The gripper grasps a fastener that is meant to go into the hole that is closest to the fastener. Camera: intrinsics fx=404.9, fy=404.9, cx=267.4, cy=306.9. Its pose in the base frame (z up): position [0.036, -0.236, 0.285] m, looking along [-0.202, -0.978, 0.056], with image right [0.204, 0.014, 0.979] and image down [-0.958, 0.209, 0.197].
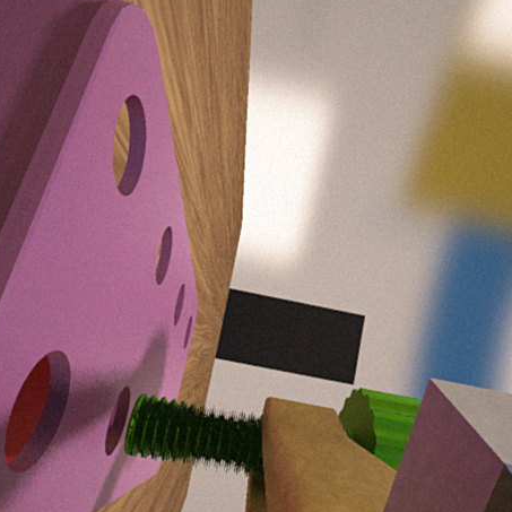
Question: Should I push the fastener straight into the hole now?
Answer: Yes. It's lined up and straight, so slide it straight in.
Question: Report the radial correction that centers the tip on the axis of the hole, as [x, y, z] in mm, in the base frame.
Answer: [0.1, 0.1, 0.0]
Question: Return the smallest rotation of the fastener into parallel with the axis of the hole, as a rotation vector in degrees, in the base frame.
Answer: [0, 0, 0]
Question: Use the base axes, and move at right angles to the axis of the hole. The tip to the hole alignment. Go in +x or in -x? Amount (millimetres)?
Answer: +x, 0.1 mm
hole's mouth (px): (118, 420)
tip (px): (134, 423)
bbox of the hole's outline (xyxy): [105, 386, 130, 455]
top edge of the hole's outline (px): (128, 386)
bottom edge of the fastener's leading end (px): (126, 453)
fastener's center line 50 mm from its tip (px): (327, 457)
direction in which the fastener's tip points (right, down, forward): [-0.98, -0.19, -0.05]
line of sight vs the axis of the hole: 77°
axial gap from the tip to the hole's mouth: 4.0 mm
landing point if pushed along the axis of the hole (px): (118, 420)
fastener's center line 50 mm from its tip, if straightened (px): (327, 458)
